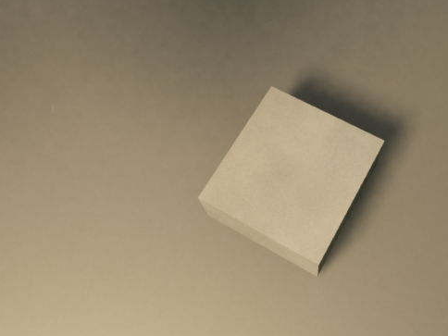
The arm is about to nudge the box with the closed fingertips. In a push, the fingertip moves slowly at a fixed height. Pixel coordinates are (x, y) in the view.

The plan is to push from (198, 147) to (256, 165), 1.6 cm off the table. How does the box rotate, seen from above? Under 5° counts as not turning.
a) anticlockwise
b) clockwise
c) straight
c
